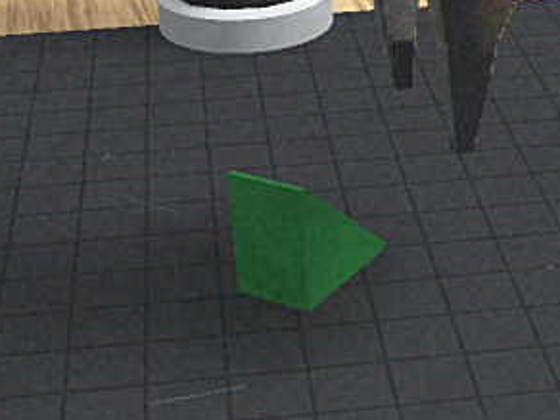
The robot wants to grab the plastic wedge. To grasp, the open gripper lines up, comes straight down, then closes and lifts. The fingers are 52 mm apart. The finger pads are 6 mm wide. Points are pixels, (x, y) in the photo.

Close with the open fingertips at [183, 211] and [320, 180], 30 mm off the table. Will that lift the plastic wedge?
No.
